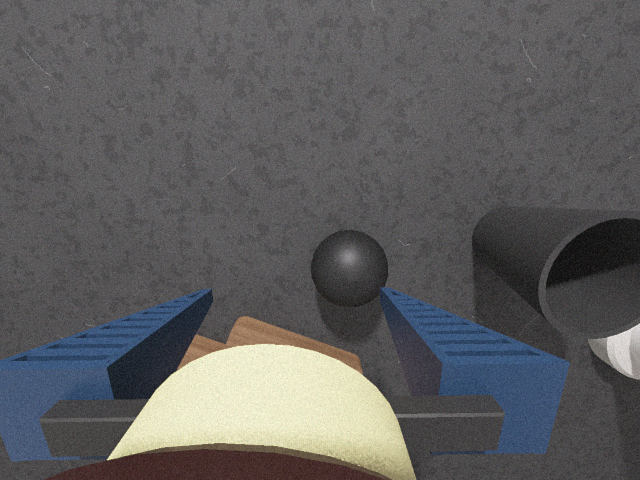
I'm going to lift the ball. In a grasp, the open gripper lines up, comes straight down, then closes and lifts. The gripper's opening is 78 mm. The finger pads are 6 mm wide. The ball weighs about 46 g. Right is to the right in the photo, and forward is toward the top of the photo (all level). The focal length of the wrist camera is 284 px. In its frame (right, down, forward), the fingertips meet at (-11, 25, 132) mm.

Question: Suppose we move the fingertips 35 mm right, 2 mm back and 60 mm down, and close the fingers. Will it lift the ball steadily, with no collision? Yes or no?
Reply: Yes

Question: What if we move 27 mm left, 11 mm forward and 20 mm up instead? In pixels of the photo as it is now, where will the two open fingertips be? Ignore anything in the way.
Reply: (121, 292) and (324, 290)

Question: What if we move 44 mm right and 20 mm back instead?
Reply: (306, 332) and (466, 330)

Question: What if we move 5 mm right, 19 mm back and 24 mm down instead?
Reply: (240, 306) and (378, 304)

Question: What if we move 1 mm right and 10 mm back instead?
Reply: (216, 315) and (380, 313)

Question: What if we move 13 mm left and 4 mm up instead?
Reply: (180, 299) and (353, 298)

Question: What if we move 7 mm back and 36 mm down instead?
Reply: (235, 279) and (366, 277)

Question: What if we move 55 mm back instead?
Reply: (223, 392) and (374, 390)

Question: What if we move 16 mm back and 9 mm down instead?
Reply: (221, 315) and (374, 313)
